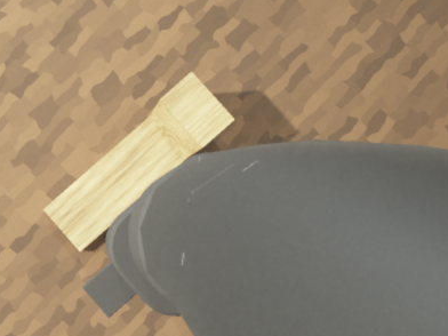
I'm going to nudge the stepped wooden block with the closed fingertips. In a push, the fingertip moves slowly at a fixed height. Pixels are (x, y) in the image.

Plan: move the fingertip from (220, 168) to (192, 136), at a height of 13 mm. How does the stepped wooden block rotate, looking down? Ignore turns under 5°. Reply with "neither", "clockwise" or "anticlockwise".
anticlockwise
